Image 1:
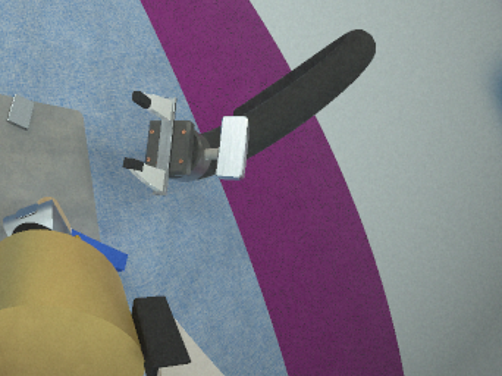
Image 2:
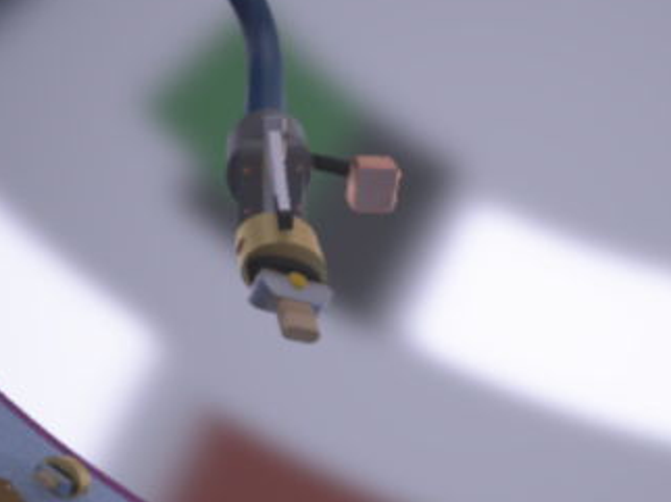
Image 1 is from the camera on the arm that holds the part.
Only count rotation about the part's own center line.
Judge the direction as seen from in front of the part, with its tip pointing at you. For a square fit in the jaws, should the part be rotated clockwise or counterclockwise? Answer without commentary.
Counterclockwise
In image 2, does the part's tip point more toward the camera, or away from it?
Toward
